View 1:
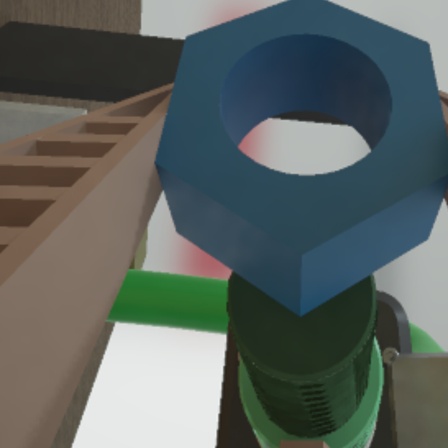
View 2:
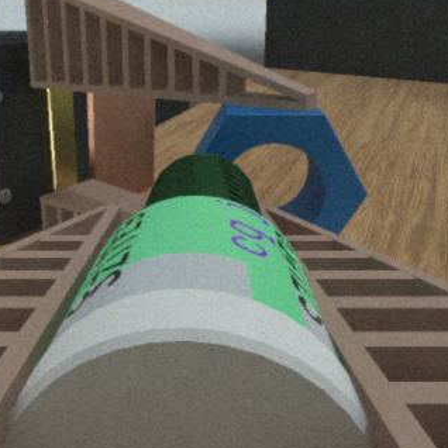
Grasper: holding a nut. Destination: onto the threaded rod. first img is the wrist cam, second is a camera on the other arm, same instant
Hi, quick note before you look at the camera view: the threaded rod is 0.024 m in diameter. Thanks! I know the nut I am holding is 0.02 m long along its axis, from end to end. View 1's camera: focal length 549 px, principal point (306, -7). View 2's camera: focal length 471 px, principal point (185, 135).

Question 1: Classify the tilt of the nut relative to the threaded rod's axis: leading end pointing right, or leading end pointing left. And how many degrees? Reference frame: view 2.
0.8° left

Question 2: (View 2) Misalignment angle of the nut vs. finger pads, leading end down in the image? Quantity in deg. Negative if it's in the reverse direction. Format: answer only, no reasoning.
0.0

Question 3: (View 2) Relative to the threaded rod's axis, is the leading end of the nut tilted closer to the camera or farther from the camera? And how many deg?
3.0° farther

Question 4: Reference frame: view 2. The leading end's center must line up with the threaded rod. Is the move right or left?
left

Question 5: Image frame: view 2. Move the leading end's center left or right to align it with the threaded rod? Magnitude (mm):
16.3 mm left
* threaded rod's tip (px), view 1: (301, 290)
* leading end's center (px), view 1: (304, 170)
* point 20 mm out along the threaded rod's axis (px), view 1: (295, 232)
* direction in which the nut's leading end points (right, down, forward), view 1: [-0.02, 0.74, 0.67]
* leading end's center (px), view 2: (272, 193)
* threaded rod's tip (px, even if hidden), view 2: (202, 202)
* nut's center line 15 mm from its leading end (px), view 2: (265, 174)
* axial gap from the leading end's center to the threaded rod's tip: 6.3 mm
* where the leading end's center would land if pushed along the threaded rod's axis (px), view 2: (276, 202)
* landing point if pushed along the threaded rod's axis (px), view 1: (305, 189)
